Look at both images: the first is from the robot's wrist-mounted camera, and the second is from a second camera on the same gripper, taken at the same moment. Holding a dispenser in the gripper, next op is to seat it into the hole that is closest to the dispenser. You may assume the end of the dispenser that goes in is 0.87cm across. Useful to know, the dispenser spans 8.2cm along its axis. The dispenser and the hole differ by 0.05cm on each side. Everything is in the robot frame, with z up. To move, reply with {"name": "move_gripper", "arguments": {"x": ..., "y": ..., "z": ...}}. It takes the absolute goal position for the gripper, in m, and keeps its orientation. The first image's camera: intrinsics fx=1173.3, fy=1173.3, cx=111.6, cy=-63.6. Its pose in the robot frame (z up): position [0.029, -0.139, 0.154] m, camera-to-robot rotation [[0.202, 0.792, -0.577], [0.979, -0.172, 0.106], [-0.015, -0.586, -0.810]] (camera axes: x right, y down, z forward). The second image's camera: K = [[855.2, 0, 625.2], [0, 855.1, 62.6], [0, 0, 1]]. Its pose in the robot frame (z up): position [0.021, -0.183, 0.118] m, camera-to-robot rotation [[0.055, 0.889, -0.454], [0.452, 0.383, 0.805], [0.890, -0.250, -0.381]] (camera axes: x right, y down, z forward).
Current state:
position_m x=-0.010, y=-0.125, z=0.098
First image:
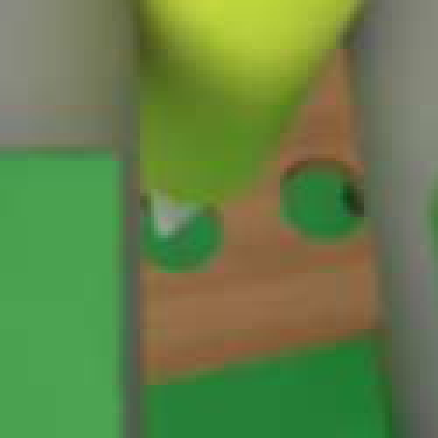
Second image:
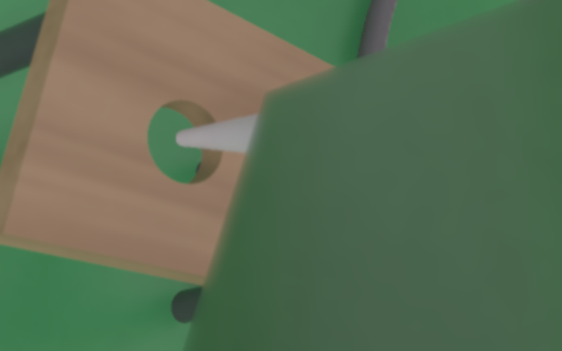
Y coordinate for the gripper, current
-0.125 m
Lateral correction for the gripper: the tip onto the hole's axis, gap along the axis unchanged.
{"name": "move_gripper", "arguments": {"x": -0.010, "y": -0.124, "z": 0.098}}
